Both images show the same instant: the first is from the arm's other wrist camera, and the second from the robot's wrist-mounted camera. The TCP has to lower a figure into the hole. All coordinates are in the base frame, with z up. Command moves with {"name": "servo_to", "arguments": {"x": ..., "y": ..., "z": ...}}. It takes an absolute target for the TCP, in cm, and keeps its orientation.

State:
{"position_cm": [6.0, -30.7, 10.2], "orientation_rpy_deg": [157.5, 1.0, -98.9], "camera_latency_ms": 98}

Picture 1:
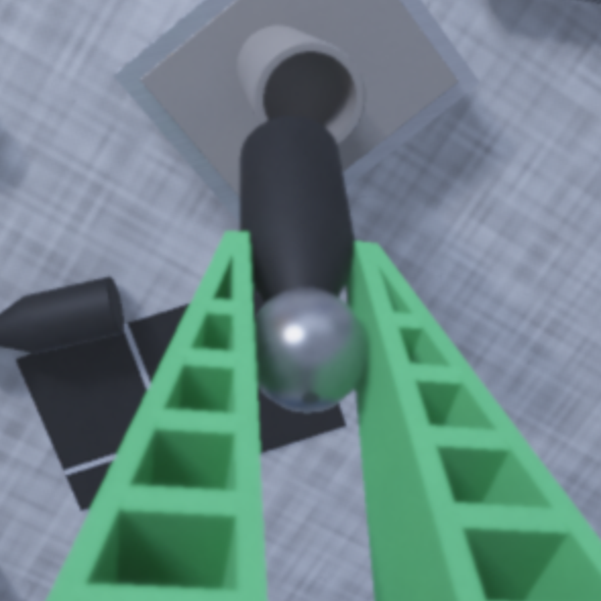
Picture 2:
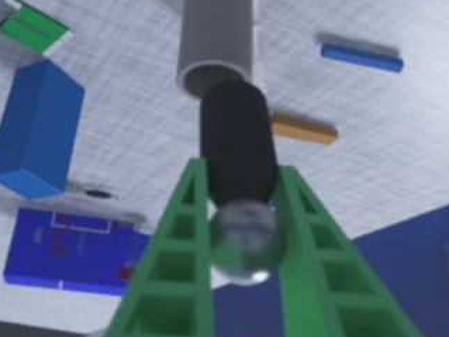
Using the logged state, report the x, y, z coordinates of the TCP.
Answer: [6.0, -30.7, 10.2]

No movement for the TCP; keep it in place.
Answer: {"name": "servo_to", "arguments": {"x": 6.0, "y": -30.7, "z": 10.2}}
